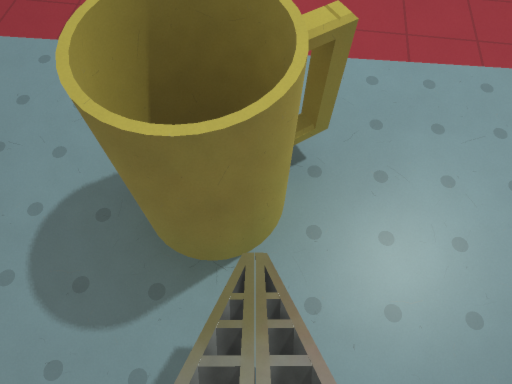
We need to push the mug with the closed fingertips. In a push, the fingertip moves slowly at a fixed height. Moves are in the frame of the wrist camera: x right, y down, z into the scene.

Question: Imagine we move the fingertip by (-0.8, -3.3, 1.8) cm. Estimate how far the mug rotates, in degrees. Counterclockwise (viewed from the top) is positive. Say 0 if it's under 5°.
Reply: 0
